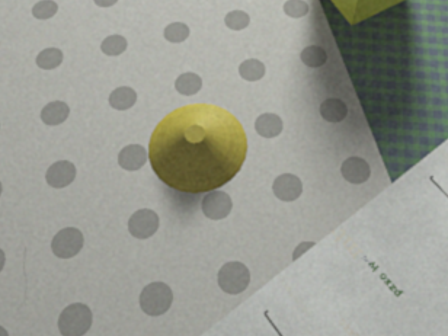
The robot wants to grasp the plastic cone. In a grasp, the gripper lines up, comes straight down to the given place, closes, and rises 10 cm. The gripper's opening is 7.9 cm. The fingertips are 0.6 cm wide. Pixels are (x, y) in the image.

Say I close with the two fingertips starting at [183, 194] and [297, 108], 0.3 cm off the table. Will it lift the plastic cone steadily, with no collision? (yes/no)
no
